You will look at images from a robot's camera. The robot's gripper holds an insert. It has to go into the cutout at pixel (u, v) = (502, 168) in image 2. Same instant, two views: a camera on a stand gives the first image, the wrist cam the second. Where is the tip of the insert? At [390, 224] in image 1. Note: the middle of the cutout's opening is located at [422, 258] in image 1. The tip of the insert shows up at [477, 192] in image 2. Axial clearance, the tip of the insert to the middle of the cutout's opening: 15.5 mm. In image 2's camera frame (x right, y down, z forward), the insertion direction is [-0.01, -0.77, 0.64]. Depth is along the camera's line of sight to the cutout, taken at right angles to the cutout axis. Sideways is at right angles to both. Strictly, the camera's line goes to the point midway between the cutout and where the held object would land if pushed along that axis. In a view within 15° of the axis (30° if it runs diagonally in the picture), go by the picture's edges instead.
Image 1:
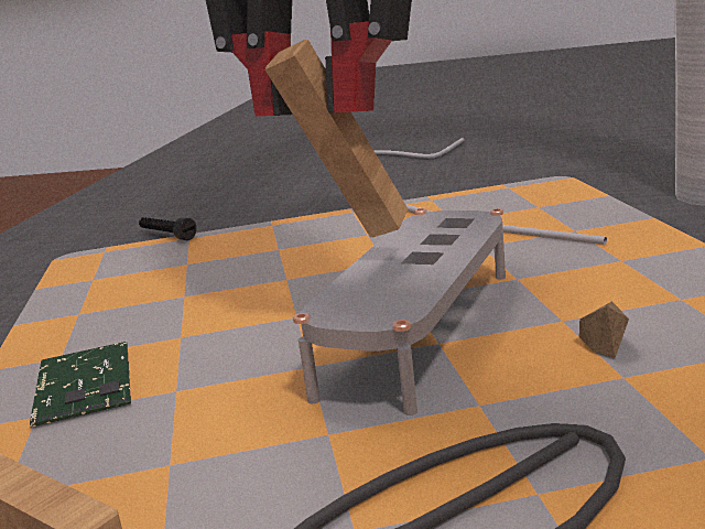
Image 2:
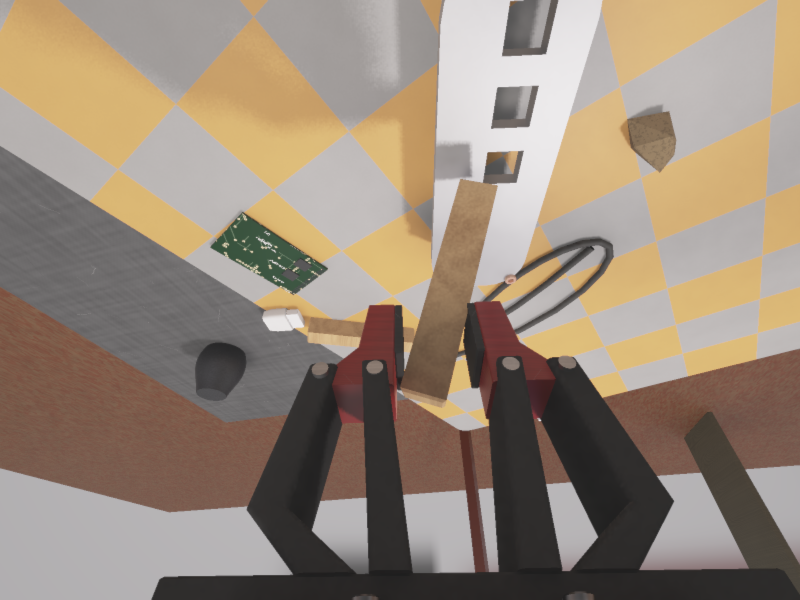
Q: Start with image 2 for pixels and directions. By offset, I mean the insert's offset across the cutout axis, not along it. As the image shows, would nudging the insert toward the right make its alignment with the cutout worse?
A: No
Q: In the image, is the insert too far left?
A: Yes
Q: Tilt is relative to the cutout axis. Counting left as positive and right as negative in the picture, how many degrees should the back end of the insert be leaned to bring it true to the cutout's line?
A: -23°
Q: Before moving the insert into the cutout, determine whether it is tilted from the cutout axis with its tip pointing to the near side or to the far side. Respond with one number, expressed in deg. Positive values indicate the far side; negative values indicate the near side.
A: -10
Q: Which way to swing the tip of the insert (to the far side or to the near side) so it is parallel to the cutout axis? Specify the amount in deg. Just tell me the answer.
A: far side, 10°
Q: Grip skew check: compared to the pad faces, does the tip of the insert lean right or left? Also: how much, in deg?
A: right, 18°
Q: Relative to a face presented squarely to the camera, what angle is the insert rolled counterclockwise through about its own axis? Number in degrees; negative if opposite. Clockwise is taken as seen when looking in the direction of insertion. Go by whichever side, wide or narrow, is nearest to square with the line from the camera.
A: 3
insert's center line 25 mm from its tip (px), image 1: [362, 178]
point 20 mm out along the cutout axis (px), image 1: [418, 214]
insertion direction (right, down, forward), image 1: [0.11, 0.93, 0.34]
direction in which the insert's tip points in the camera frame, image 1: [0.49, 0.76, 0.43]
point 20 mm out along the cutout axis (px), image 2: [511, 195]
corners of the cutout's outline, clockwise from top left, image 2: [487, 152], [524, 150], [516, 182], [482, 184]
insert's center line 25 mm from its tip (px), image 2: [463, 244]
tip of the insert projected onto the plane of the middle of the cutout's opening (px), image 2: [472, 172]
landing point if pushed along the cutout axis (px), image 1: [393, 258]
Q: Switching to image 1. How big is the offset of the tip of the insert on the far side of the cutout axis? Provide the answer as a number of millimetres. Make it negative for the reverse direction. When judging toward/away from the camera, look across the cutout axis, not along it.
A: 3.5
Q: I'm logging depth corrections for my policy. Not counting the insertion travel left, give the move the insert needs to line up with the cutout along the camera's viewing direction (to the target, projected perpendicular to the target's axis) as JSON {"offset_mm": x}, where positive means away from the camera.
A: {"offset_mm": -3.5}
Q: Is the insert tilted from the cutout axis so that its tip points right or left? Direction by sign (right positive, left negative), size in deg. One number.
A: 23
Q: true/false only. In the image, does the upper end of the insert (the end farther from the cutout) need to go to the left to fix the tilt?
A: false
